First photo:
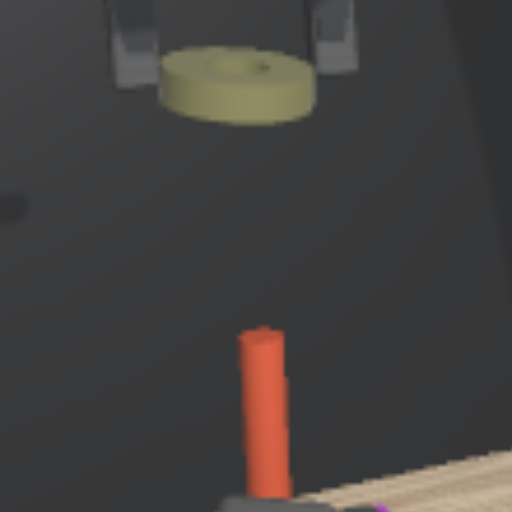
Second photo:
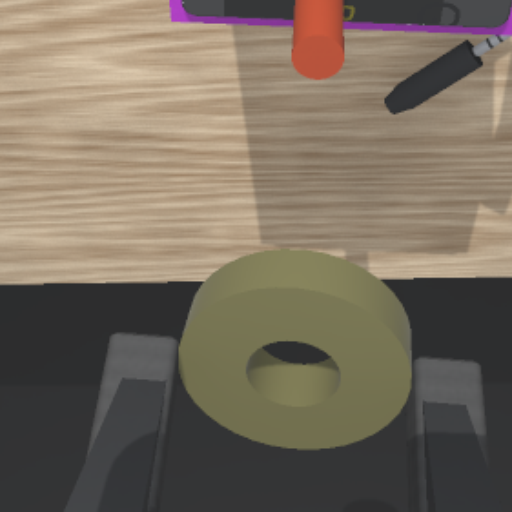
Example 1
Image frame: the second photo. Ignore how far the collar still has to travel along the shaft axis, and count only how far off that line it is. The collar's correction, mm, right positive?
1.4 mm
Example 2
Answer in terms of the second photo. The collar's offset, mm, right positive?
-1.4 mm
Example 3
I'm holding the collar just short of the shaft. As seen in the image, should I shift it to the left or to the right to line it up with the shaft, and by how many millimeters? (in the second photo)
To the right, 1.4 mm
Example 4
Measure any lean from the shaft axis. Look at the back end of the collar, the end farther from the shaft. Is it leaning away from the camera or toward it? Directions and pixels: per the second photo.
Toward it
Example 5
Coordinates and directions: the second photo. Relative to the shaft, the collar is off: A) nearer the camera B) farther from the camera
B
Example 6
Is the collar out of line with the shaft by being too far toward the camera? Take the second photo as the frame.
No
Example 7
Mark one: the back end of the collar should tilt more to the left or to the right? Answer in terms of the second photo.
right
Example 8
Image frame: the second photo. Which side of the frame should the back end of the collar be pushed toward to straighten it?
Right
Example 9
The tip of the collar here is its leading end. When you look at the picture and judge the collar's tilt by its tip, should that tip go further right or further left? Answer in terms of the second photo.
The tip should go further left.
